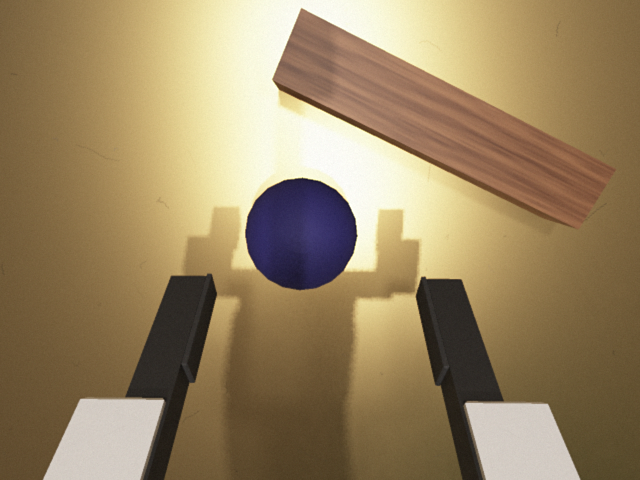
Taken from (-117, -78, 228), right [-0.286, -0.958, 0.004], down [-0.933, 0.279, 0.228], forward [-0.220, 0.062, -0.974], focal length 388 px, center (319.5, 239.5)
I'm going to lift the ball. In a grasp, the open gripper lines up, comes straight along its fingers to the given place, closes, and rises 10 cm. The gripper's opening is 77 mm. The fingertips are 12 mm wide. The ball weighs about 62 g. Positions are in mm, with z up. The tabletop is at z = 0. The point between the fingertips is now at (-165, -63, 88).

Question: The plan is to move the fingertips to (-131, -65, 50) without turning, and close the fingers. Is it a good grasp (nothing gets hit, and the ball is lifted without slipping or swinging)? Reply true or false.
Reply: false

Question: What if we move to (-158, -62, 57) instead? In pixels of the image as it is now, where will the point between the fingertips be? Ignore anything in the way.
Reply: (310, 247)

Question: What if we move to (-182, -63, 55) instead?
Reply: (327, 292)

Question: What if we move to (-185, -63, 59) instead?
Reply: (329, 302)

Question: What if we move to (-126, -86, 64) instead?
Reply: (341, 164)
